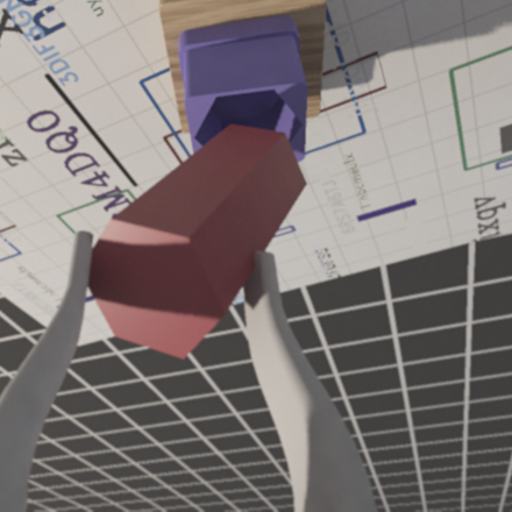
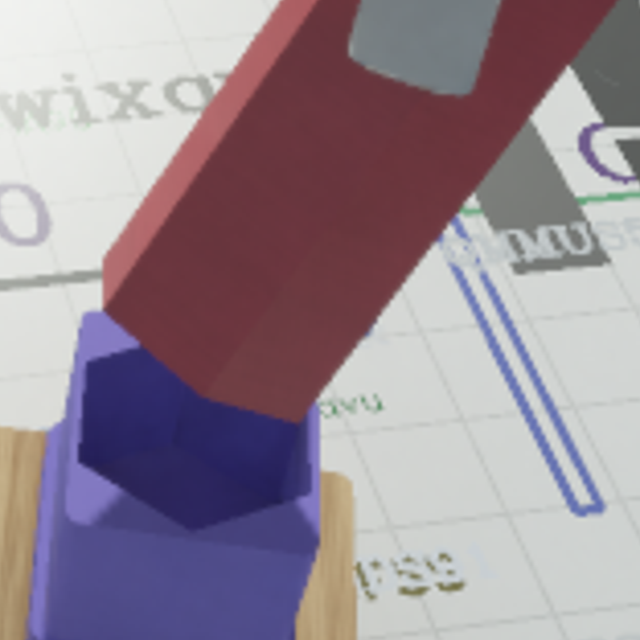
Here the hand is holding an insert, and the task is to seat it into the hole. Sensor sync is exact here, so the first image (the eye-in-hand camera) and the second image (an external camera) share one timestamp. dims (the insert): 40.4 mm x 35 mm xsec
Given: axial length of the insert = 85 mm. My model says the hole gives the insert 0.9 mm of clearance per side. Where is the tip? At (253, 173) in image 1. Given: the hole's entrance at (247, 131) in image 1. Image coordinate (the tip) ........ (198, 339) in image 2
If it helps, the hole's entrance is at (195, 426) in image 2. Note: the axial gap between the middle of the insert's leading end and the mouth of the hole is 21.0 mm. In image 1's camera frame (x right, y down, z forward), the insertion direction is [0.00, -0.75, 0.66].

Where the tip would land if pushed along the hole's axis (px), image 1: (248, 136)

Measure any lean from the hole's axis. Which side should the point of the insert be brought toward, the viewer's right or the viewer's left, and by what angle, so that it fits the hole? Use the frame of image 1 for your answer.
The viewer's left, 20°

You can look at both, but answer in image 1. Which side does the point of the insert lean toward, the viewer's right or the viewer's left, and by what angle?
The viewer's right, 20°
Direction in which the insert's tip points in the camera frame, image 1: [0.42, -0.41, 0.81]

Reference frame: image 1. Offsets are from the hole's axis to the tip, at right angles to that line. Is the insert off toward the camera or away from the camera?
away from the camera

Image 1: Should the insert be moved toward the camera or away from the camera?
toward the camera
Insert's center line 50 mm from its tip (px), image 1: (202, 230)
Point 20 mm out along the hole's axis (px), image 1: (252, 166)
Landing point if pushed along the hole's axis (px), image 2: (178, 423)
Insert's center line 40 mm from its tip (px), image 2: (345, 134)
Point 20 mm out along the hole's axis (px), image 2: (215, 345)

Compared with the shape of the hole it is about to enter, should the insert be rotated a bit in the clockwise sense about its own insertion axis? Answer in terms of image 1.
No

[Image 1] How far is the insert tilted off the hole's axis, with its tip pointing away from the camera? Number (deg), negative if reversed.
27

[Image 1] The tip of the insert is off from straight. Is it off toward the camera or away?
away

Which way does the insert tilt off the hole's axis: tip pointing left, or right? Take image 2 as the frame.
Left
